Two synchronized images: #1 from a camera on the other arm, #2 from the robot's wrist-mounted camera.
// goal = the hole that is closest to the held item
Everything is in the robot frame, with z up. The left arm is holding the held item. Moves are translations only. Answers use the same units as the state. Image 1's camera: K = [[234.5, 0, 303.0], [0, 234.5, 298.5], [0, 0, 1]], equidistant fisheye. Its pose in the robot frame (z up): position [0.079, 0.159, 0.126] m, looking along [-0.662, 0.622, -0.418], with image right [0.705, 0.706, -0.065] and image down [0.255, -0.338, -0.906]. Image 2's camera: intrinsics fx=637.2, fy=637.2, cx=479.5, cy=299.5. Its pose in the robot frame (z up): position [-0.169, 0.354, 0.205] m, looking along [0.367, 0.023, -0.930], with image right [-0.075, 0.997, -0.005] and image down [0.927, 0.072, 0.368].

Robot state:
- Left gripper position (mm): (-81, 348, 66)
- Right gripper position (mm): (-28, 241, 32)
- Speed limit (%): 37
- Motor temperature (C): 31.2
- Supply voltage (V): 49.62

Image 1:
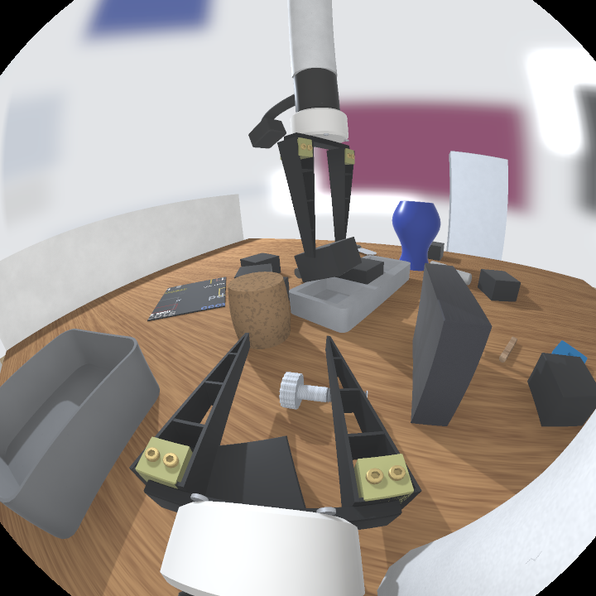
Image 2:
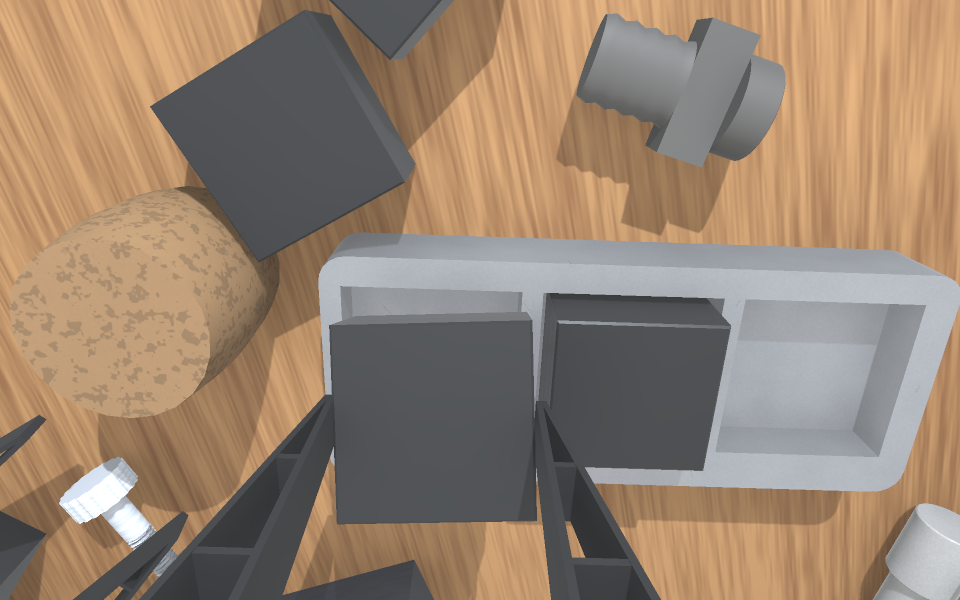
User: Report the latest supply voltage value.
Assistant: 49.62 V

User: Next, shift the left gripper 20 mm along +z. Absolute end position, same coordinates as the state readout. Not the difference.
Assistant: (-81, 348, 86)
